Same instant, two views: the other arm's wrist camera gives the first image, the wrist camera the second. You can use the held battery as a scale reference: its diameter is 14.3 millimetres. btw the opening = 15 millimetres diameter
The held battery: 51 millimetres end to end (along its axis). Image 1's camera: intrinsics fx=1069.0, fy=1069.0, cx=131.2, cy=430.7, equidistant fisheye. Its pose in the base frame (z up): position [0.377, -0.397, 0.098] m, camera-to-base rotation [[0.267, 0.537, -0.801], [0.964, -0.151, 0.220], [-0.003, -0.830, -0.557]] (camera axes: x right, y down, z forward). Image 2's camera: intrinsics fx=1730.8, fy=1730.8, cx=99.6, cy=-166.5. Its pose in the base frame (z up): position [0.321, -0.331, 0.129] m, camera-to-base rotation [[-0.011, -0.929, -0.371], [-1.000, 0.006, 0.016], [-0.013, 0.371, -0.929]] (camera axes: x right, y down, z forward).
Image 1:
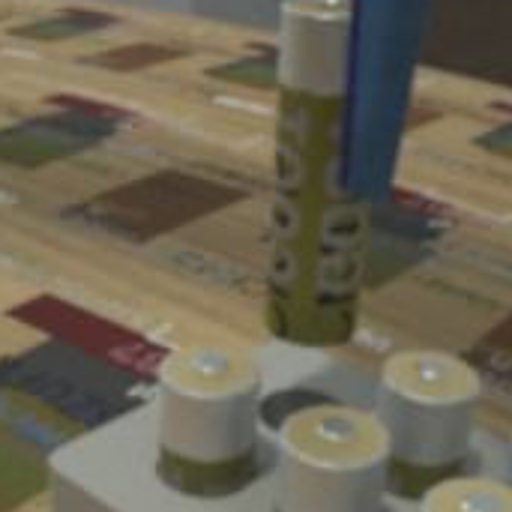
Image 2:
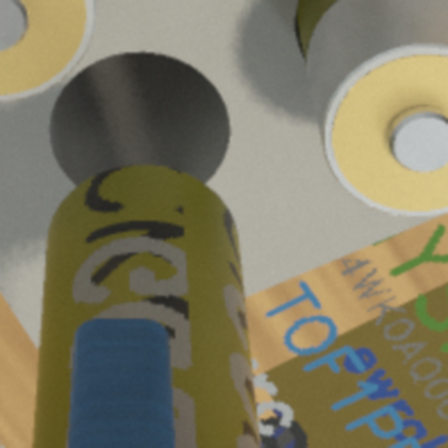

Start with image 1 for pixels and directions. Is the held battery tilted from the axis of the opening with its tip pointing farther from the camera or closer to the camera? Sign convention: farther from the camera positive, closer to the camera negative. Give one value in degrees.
0
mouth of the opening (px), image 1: (302, 412)
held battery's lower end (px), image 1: (310, 326)
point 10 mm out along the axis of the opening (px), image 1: (307, 359)
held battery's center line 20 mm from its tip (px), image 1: (320, 206)
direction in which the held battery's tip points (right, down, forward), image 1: [0.00, 0.83, 0.56]
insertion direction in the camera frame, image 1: [0.00, 0.83, 0.56]
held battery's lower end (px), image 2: (142, 243)
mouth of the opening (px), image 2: (139, 131)
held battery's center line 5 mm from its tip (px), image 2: (143, 285)
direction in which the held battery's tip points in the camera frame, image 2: [0.01, -0.37, 0.93]
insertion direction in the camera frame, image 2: [0.01, -0.37, 0.93]
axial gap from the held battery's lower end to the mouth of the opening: 15.8 mm
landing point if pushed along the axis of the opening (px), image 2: (140, 131)
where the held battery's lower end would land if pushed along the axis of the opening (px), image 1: (302, 412)
